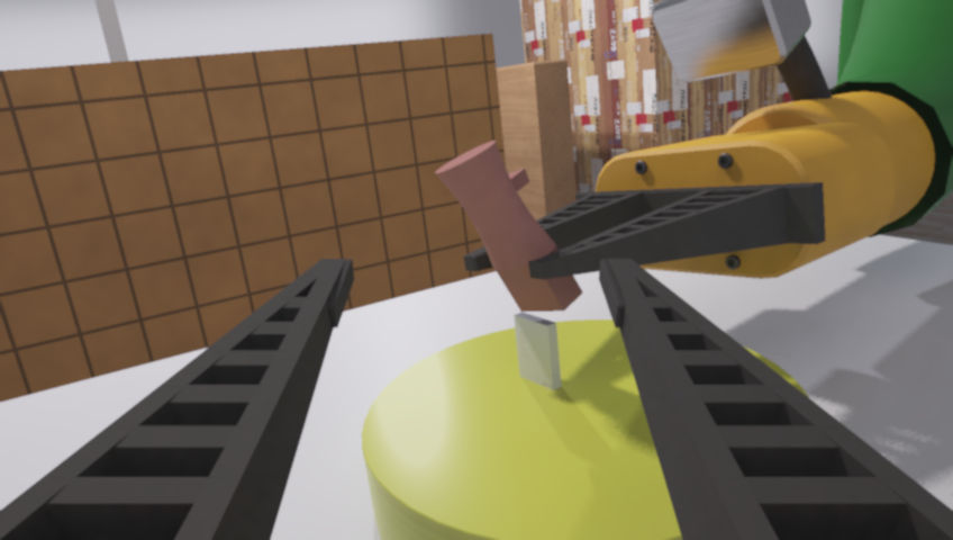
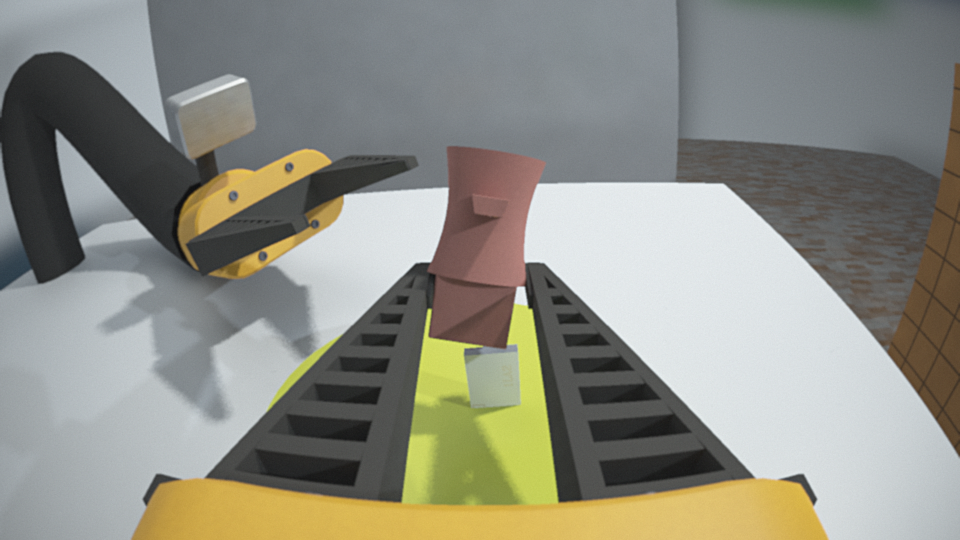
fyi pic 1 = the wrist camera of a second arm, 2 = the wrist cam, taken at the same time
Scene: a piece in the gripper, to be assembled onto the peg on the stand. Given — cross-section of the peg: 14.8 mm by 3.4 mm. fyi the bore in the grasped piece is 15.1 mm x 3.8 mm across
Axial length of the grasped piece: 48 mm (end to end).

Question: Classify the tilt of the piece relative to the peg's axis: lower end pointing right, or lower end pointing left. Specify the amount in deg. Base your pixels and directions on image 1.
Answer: right, 24°

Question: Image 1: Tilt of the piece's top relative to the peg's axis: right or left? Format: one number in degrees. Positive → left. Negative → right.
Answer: 24

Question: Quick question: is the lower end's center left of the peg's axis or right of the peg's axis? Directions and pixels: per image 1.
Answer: right

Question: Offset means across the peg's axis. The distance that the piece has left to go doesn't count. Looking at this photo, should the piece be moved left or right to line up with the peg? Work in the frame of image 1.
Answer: It should be moved left.

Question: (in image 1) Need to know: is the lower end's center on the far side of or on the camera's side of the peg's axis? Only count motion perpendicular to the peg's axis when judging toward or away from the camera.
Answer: camera's side

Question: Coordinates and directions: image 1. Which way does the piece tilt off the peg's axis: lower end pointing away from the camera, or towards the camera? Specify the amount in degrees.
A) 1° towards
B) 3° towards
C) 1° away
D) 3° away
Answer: D
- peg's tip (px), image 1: x=534, y=318
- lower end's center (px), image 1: x=551, y=302
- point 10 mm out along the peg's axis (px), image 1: x=531, y=286
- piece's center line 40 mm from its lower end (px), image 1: x=479, y=183
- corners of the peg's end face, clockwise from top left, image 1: x=513, y=315, x=522, y=311, x=556, y=322, x=547, y=326
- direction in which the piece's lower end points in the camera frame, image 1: [0.51, 0.82, 0.25]
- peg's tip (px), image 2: x=490, y=349
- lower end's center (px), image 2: x=467, y=339
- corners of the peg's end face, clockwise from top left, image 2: x=463, y=348, x=517, y=344, x=518, y=351, x=463, y=355
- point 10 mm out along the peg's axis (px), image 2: x=487, y=319
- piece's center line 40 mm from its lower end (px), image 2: x=491, y=186
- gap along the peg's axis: 6 mm
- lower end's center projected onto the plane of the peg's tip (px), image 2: x=469, y=355
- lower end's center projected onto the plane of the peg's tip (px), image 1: x=552, y=320
